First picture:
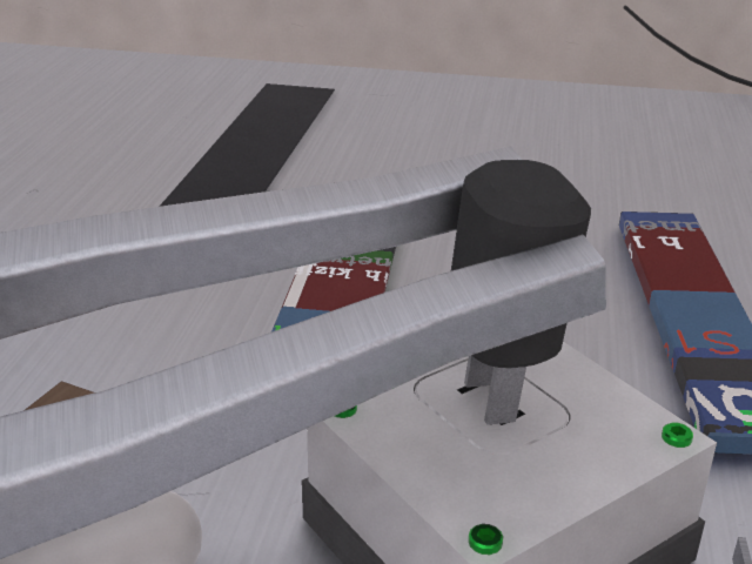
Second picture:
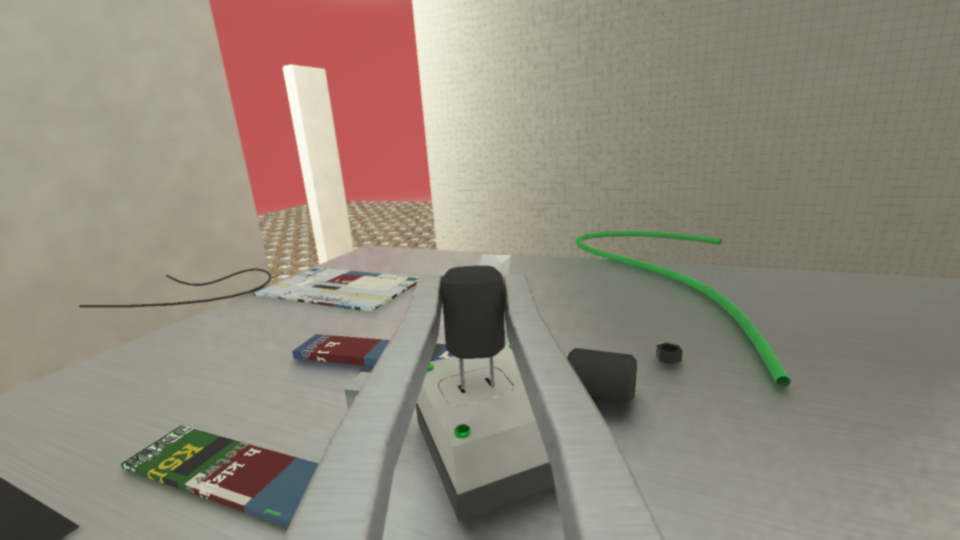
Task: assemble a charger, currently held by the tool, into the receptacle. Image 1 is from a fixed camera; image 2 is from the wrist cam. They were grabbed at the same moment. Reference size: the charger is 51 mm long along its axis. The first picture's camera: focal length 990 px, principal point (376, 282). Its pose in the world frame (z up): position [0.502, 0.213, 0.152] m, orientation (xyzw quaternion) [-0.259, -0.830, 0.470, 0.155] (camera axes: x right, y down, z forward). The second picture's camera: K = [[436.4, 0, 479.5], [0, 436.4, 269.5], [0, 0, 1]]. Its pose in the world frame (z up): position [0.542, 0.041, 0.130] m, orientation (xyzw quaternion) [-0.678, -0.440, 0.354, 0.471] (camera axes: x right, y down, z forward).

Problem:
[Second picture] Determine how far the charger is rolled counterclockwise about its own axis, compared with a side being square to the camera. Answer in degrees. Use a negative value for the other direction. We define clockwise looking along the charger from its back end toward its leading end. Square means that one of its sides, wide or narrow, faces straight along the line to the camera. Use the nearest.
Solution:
-1.4

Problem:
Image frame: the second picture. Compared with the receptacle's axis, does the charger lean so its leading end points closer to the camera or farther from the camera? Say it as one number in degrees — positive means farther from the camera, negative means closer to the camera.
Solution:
-4.0

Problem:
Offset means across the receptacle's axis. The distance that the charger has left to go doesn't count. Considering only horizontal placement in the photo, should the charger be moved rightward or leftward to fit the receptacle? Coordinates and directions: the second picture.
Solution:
It should be moved leftward.

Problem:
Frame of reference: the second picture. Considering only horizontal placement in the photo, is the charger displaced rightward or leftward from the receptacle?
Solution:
It's displaced rightward.

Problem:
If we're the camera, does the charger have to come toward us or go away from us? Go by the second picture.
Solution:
away from us

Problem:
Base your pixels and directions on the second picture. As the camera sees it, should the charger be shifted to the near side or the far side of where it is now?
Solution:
the far side

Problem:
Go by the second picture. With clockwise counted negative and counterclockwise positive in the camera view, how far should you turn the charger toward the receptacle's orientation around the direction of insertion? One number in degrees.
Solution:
+20.7°

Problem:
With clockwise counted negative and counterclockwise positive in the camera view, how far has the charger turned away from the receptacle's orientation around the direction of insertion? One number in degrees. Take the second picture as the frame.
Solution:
-20.7°
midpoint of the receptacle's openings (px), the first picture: (490, 401)
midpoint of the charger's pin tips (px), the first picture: (488, 403)
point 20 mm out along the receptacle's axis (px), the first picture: (497, 322)
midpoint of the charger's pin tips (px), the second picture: (477, 385)
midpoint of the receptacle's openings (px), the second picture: (475, 385)
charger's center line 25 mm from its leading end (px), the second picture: (474, 330)
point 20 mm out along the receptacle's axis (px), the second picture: (472, 343)
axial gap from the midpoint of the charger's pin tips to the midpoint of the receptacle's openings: 0 mm
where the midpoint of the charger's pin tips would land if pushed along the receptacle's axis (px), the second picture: (477, 386)
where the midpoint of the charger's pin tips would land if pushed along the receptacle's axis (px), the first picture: (488, 405)

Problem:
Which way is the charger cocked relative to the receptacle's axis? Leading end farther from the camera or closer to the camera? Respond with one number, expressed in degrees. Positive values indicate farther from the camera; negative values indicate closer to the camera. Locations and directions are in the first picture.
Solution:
-0.7
